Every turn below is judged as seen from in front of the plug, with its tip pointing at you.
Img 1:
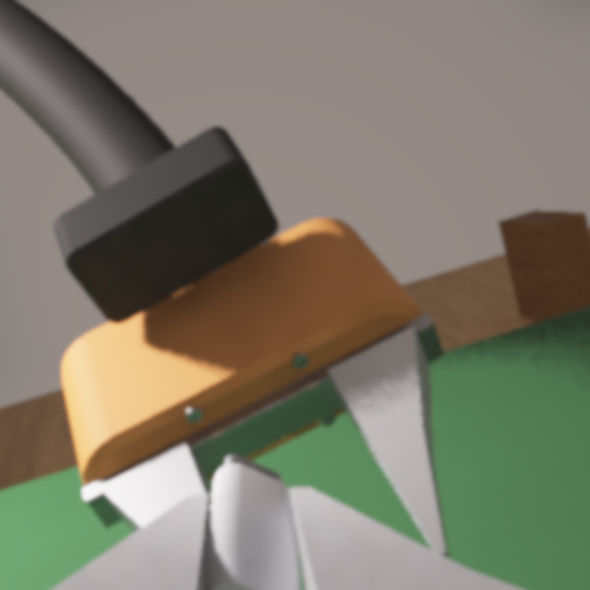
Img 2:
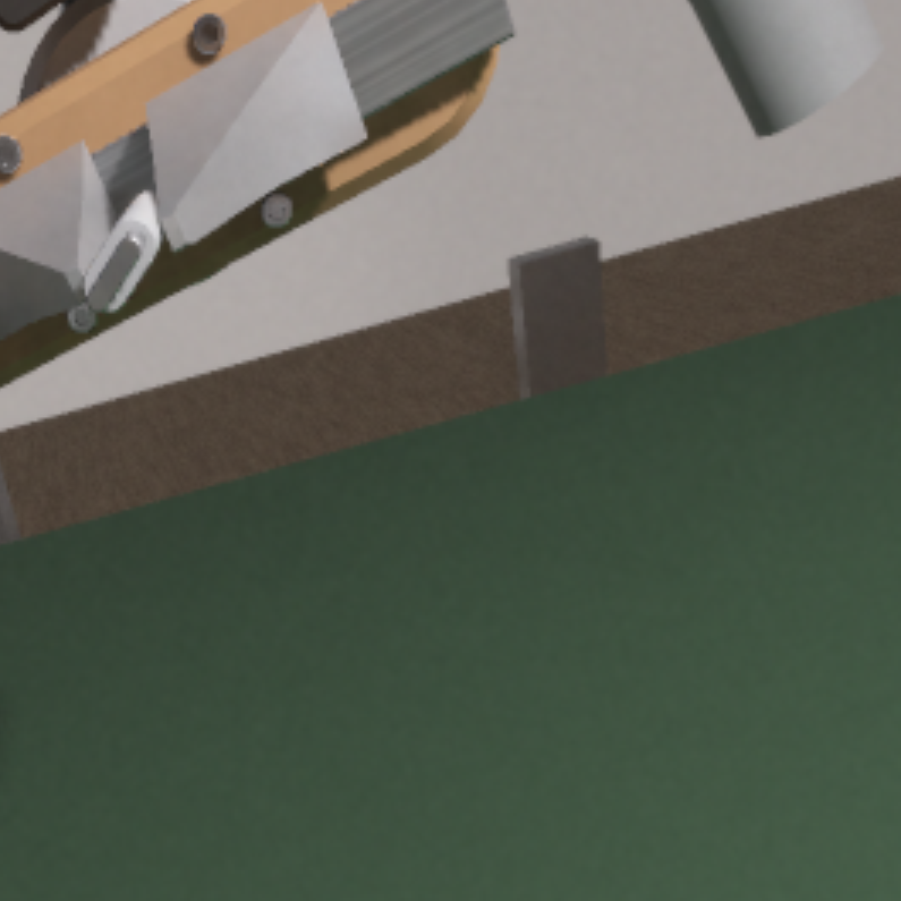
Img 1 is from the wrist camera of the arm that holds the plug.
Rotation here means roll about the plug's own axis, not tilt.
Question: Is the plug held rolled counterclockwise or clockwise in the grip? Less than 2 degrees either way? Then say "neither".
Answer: counterclockwise
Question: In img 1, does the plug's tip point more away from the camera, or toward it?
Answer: away
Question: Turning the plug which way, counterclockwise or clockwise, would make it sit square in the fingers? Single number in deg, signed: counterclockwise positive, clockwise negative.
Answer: -28
